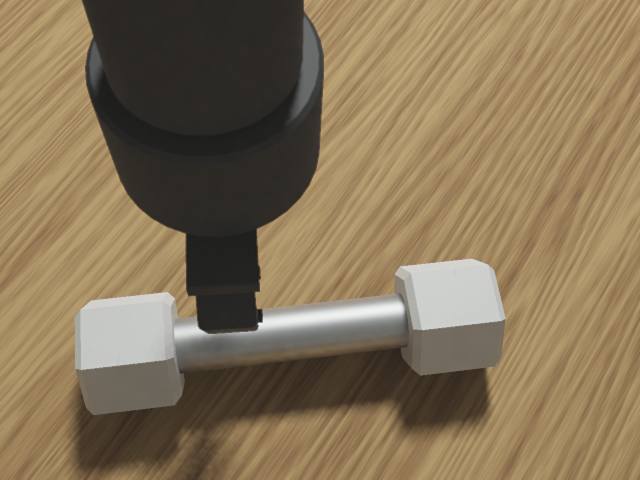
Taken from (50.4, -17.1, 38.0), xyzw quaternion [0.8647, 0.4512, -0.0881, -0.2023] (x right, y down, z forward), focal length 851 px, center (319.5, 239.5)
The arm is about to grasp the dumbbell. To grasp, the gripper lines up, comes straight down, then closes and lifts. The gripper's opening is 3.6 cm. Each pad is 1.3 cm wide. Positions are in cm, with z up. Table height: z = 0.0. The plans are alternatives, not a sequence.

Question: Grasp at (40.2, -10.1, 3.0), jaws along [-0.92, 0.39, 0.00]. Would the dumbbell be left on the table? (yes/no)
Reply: yes

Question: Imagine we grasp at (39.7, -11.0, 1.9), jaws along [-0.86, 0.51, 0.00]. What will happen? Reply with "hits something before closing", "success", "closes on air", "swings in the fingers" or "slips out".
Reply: success
